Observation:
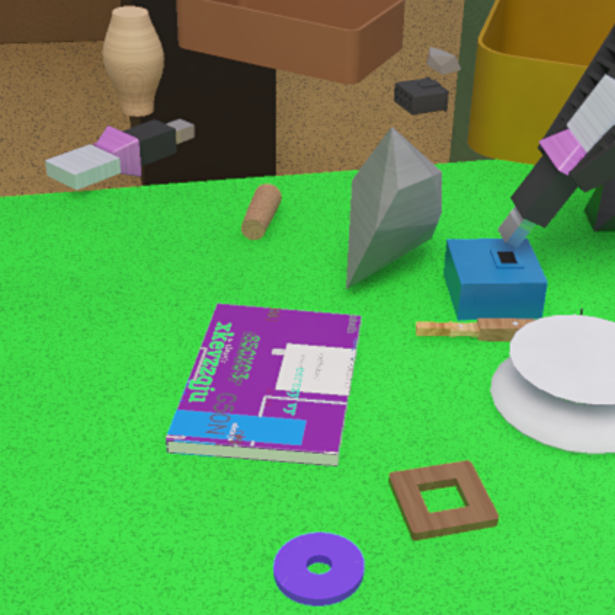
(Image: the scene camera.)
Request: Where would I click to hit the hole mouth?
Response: (507, 257)
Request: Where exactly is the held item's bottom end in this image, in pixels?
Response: (507, 238)
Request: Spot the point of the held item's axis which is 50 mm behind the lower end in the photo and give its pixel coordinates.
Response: (567, 162)
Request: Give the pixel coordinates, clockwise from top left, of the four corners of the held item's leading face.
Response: (497, 229), (508, 234), (516, 247), (505, 243)
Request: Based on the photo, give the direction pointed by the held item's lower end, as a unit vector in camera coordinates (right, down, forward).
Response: [-0.57, 0.71, 0.40]
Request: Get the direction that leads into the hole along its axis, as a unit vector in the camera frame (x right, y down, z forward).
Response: [-0.09, 0.83, 0.55]
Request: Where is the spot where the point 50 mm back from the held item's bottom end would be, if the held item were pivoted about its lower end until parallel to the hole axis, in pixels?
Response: (518, 147)
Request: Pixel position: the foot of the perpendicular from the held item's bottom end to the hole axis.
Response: (509, 244)
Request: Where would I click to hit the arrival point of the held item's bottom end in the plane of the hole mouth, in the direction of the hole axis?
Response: (505, 252)
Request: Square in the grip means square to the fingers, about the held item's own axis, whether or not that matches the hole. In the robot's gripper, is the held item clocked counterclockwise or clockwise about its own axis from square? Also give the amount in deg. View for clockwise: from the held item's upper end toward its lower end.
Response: Unclear from this view: somewhere between 10.0 degrees clockwise and 19.0 degrees counterclockwise. A closer look or another angle would help.
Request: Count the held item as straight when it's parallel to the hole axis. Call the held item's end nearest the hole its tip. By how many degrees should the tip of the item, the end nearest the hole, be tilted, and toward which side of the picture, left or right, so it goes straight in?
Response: 28.9° to the right
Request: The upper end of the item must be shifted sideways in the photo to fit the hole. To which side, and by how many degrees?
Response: Left, 28.9°
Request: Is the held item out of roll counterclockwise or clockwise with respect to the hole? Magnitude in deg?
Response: Unclear from this view: somewhere between 12.0 degrees clockwise and 17.0 degrees counterclockwise. A closer look or another angle would help.
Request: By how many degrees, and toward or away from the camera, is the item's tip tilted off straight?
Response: 6.6 degrees, toward the camera.
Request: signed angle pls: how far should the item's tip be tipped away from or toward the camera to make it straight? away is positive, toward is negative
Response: +6.6°
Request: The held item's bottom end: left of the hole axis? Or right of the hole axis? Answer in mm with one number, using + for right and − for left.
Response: -1
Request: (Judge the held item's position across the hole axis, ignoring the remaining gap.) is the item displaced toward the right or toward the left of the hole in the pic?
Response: toward the left
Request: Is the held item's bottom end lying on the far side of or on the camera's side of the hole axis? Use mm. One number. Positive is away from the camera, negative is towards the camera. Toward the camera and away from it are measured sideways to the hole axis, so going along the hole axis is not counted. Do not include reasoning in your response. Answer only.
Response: 5
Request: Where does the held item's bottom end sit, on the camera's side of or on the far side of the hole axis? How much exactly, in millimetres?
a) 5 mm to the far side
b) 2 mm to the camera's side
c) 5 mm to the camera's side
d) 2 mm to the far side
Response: a
